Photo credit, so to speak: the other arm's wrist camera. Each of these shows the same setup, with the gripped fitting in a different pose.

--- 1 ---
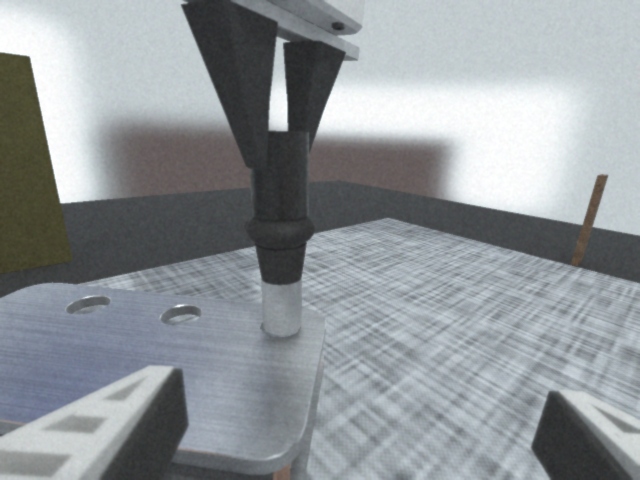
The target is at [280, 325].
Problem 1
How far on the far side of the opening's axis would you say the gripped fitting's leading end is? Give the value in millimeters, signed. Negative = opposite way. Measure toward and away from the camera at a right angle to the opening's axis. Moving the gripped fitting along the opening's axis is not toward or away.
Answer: -1.7
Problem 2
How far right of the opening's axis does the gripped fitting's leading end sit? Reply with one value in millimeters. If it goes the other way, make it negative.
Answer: +0.9
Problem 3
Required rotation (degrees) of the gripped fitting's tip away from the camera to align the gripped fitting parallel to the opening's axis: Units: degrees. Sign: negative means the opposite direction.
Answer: +3
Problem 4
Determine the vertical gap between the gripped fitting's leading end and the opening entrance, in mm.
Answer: 1.0 mm

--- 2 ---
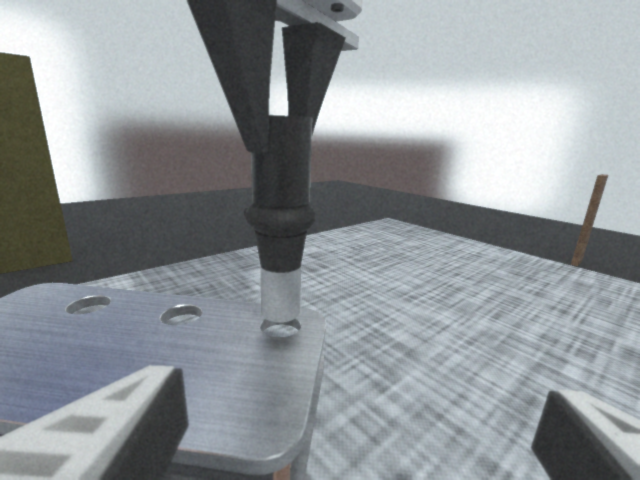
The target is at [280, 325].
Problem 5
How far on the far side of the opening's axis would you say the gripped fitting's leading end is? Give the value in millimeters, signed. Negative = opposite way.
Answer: 0.0
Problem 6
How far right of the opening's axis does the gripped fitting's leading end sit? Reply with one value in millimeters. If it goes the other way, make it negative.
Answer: 0.0
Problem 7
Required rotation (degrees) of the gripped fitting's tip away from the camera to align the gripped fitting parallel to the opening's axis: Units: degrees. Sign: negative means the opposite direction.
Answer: 0
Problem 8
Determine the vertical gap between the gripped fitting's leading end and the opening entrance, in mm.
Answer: 6.5 mm

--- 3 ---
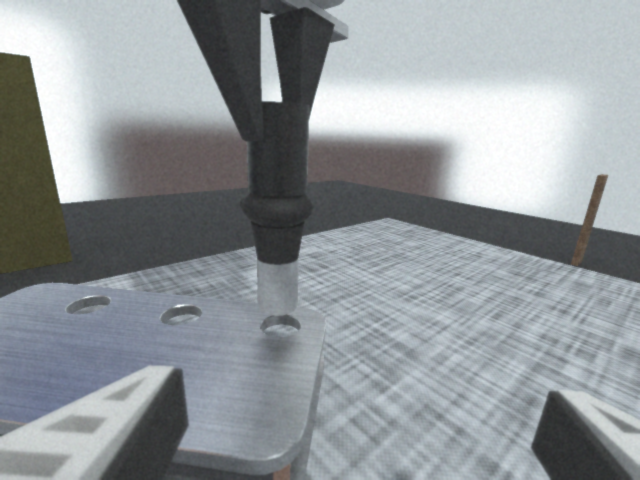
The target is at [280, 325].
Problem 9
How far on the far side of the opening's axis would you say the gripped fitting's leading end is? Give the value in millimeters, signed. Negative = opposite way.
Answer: -1.4
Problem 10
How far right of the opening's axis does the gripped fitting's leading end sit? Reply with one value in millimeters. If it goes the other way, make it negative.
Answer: -1.3
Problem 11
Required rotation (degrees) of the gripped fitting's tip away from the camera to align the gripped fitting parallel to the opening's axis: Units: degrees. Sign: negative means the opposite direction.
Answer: 0
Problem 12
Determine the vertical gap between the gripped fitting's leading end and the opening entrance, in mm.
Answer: 10.7 mm

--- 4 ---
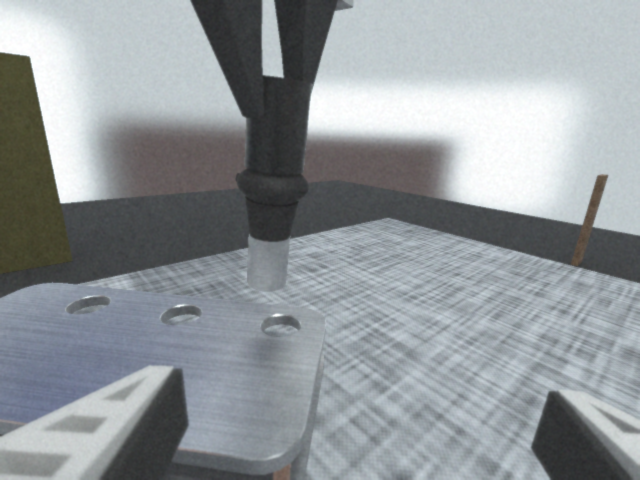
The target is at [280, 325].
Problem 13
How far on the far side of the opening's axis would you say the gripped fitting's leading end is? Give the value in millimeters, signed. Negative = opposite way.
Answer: +5.1
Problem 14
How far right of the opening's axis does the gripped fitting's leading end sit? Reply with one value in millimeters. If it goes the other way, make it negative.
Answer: -6.3
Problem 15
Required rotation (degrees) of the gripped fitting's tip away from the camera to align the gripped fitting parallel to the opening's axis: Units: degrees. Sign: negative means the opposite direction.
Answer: -4
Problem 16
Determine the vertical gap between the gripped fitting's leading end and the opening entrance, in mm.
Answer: 19.3 mm

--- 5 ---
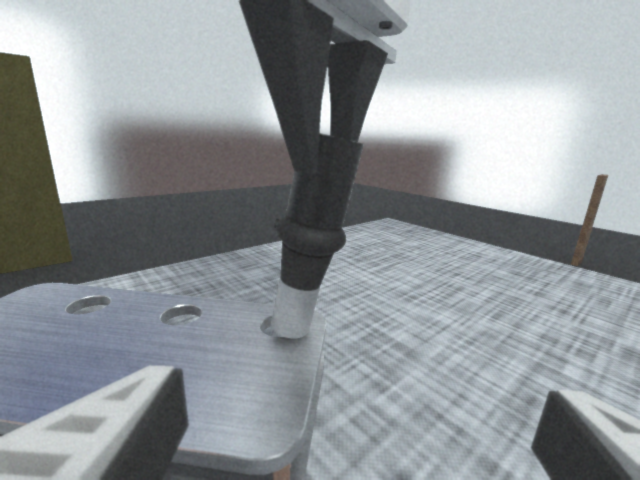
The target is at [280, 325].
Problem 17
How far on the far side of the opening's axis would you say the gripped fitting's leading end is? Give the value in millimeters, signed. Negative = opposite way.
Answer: -4.1
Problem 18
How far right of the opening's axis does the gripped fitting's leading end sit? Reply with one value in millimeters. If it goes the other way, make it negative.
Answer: +4.2
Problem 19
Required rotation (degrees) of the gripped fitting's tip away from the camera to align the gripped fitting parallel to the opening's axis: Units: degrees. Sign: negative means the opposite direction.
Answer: -2
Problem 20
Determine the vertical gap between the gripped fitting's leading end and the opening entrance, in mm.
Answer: 1.7 mm

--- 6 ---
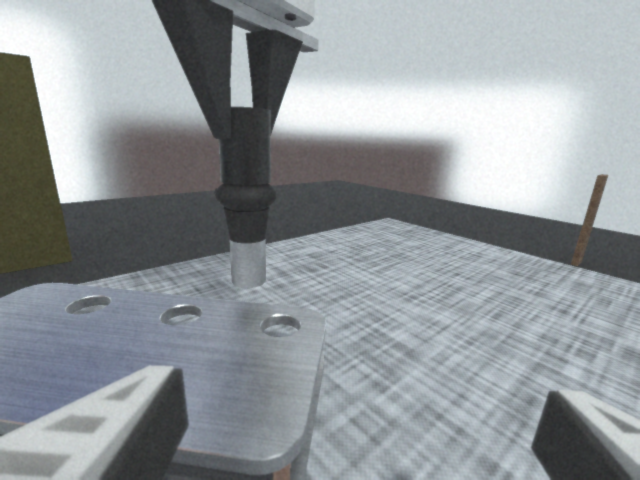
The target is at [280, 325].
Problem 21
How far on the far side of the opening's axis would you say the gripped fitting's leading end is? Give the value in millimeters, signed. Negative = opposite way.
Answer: +26.6
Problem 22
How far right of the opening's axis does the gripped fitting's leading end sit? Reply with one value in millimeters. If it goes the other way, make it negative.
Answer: -14.9
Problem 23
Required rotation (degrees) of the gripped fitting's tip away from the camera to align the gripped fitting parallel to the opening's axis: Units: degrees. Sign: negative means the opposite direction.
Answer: +1
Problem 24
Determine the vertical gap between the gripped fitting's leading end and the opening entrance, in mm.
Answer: 10.1 mm
